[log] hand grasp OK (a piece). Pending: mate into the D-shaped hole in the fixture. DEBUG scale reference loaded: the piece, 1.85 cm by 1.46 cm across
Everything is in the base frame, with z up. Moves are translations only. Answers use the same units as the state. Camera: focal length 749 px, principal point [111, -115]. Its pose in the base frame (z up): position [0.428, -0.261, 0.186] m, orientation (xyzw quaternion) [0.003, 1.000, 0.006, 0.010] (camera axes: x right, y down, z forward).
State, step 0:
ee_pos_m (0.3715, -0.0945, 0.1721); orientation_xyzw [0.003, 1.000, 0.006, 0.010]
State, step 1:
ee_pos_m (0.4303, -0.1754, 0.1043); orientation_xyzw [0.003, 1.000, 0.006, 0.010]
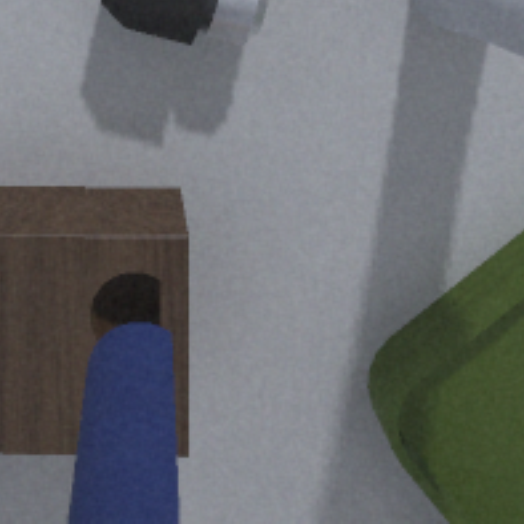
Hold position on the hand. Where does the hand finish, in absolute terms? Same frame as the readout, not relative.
(0.4303, -0.1754, 0.1043)

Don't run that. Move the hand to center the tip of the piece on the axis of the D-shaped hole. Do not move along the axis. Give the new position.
(0.4311, -0.1659, 0.1043)

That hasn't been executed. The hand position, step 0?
(0.3715, -0.0945, 0.1721)
